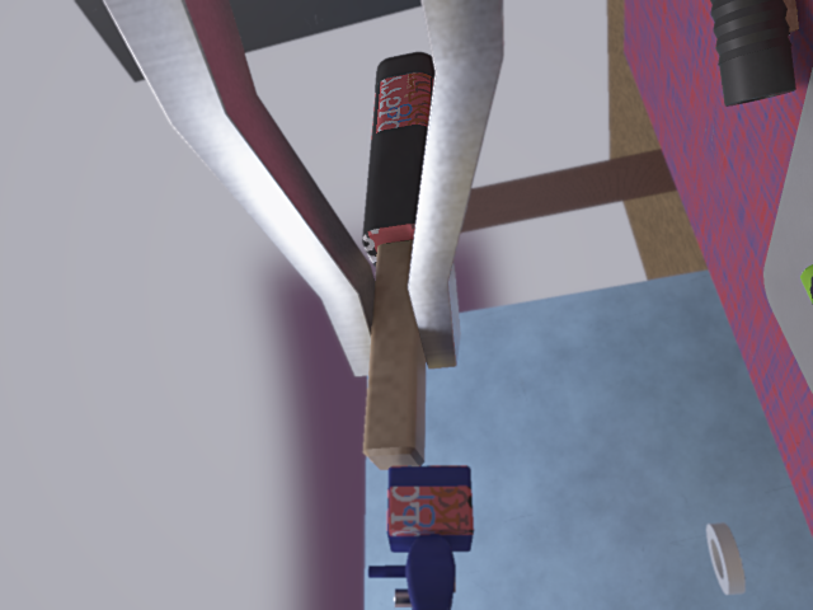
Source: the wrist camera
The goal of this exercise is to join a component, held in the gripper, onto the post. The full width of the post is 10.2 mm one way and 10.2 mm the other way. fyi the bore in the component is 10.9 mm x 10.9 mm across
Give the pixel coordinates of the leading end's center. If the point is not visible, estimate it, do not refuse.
(429, 479)

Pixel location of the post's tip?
(394, 462)

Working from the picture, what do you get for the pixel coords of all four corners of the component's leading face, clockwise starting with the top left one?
(387, 465), (471, 464), (467, 492), (392, 493)

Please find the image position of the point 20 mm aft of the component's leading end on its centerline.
(431, 597)

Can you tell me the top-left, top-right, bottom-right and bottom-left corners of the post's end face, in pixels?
(367, 456), (409, 453), (420, 467), (380, 470)

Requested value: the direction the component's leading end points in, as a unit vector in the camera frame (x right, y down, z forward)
[0.00, -0.80, 0.60]

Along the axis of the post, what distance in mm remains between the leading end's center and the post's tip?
3.3 mm

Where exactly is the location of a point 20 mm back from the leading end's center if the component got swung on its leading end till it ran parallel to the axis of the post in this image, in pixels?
(428, 598)

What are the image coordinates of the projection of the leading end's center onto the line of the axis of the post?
(393, 479)

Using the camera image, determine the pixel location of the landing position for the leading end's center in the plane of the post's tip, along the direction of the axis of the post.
(429, 462)

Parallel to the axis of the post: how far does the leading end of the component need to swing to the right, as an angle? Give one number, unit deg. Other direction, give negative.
+1

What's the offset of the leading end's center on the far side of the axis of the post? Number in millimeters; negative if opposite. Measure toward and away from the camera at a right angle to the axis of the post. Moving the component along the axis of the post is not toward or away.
-0.6

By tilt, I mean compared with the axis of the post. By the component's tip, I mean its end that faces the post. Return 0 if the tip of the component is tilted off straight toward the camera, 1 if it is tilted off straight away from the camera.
1

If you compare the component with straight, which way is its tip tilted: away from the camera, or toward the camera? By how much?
Away from the camera, 3 degrees

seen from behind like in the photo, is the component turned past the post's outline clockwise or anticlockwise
clockwise

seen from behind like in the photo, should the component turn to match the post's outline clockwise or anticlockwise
anticlockwise
